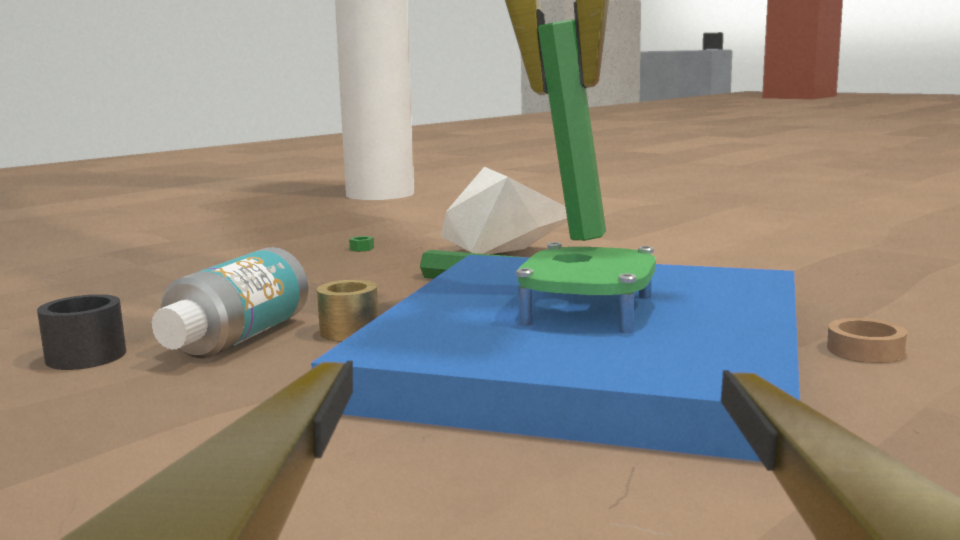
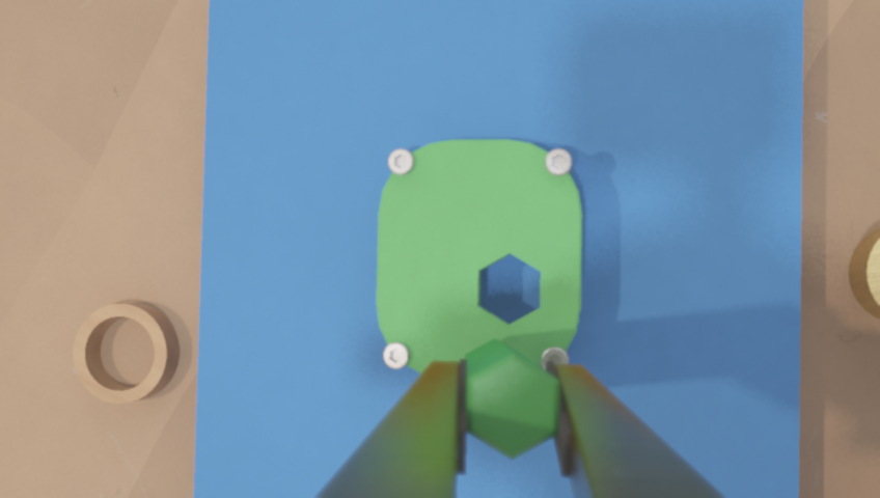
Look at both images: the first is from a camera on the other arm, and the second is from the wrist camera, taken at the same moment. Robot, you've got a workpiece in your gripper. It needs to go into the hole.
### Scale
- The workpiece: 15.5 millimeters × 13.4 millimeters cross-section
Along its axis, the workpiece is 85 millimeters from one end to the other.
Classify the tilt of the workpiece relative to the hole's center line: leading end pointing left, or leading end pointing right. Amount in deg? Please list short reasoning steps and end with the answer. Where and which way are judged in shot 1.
Leading end at (588, 236)
50 mm back along its center line: (570, 113)
If it were straight, that would be at (589, 111)
The difference has a component of 18.6 px left
At about 2.57 px/mm, that's 18.6 / 2.57 = 7.2 mm
Its back end leans asin(7.2 / 50) = 8° that way, so its leading end points right
=> Right, 8°
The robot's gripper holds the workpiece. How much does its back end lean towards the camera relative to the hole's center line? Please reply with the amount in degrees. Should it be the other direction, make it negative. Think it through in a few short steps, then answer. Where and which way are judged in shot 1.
If it were straight, the workpiece would be seen about 78° from end-on
It's seen about 79° from end-on
Its back end leans 79 - 78 = 1° farther from the camera, so its leading end points closer to the camera
=> -1
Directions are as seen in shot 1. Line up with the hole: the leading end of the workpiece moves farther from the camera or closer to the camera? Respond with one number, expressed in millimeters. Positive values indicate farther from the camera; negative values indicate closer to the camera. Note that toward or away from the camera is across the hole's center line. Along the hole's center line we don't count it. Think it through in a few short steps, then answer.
Leading end at (588, 236), hole at (572, 258)
Gap along the axis ≈ 4.5 mm
Pushed straight in, it lands at (588, 247)
Its miss has a component of 10.2 px farther from the camera
Scale that way ≈ 0.57 px/mm
Offset = 10.2 / 0.57 = 17.9 mm
=> -17.9
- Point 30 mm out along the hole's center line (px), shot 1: (572, 181)
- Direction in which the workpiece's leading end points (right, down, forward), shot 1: [0.17, 0.96, 0.21]
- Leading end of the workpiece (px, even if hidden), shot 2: (494, 372)
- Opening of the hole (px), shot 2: (508, 289)
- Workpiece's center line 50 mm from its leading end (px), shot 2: (503, 388)
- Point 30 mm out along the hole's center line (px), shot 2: (494, 288)
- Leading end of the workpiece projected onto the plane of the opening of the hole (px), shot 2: (496, 370)
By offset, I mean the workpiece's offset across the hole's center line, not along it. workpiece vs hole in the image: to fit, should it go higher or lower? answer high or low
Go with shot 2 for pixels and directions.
high
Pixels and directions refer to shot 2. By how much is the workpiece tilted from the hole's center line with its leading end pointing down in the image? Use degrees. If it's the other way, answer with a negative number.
1
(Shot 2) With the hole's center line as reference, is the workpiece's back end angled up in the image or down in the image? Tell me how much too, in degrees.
Up, 1°
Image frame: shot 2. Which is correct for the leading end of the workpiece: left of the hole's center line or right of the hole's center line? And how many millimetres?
Left, 2.9 mm
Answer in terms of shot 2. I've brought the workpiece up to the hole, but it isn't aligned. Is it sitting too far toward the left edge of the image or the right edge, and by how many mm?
The left edge, 2.9 mm
